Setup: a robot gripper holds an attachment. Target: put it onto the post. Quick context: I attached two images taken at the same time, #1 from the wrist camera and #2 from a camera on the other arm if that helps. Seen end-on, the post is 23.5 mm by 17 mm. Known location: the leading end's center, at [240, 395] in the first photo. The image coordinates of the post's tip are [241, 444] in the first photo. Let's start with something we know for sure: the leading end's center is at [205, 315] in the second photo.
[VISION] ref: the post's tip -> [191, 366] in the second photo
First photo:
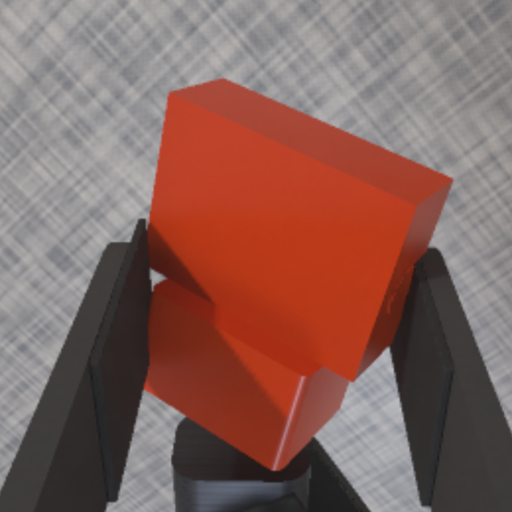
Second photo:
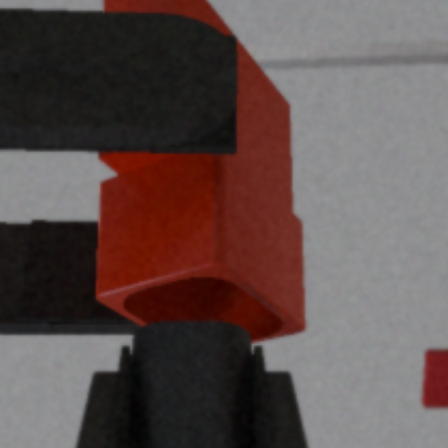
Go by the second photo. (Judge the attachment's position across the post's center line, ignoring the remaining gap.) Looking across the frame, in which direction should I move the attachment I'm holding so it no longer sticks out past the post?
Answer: To the left.
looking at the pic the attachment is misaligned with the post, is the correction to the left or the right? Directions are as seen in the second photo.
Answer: to the left
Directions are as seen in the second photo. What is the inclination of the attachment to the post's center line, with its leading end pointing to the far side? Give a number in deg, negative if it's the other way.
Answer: +12
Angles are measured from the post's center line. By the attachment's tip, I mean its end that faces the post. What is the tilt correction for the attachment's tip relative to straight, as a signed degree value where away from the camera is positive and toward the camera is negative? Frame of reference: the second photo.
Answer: -12°
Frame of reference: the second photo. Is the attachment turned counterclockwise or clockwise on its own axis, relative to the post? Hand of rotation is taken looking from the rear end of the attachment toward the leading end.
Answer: clockwise
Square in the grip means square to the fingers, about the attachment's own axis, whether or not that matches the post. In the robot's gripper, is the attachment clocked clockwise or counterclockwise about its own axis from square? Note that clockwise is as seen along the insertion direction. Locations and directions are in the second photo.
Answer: clockwise
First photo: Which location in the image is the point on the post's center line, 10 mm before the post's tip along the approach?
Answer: [241, 400]
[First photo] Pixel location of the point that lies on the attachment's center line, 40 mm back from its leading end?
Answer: [296, 182]
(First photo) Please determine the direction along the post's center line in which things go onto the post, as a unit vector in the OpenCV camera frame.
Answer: [-0.02, 0.84, 0.55]
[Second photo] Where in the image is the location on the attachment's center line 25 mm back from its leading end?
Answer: [205, 172]
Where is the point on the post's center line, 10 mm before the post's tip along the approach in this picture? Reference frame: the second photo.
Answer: [191, 311]
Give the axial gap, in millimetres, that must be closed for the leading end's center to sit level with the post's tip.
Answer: 9 mm
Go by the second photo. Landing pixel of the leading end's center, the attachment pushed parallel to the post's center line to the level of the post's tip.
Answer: [205, 367]
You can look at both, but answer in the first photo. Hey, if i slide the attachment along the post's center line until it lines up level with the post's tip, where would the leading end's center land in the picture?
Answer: [241, 436]
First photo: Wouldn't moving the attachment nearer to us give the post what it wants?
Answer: Yes
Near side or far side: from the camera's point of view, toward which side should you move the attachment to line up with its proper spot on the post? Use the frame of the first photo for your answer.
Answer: Near side
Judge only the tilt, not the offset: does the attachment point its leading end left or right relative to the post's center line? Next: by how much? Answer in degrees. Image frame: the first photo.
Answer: left, 12°
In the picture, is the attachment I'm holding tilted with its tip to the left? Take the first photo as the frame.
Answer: Yes
